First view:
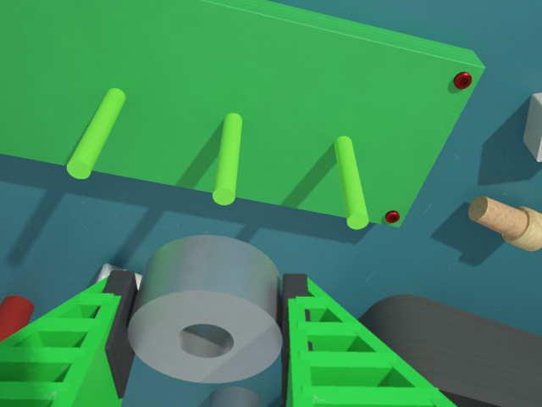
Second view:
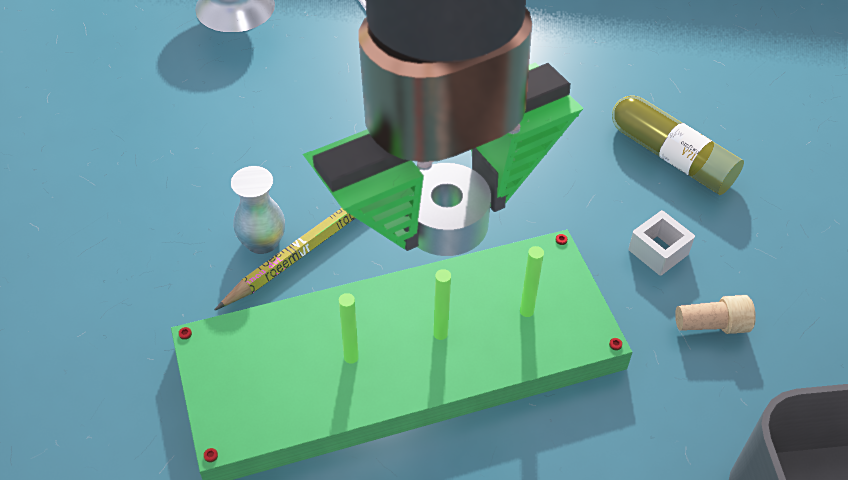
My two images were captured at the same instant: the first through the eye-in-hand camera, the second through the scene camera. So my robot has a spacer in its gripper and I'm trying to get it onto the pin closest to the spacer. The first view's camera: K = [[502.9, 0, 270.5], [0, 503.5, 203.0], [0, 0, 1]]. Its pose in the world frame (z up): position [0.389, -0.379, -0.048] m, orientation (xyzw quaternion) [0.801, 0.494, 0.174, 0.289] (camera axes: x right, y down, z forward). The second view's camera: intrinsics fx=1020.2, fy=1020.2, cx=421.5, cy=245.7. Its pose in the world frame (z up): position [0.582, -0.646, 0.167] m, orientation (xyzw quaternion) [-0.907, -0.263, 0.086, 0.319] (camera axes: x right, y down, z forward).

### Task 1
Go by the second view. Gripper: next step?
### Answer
It's lined up and straight, so slide it straight on.
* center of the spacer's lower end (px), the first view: (212, 284)
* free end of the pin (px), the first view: (223, 196)
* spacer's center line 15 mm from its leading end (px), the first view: (205, 339)
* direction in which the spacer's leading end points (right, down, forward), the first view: [0.01, -0.64, 0.77]
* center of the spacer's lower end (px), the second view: (445, 222)
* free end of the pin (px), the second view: (443, 275)
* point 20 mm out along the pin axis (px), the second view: (444, 244)
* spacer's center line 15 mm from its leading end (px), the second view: (446, 196)
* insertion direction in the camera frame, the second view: [-0.01, 0.62, 0.78]
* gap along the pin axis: 32.8 mm
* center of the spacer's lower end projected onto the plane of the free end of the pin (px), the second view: (443, 275)
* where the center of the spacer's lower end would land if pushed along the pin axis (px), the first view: (223, 196)
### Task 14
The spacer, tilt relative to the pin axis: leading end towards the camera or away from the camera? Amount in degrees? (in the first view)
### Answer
0°
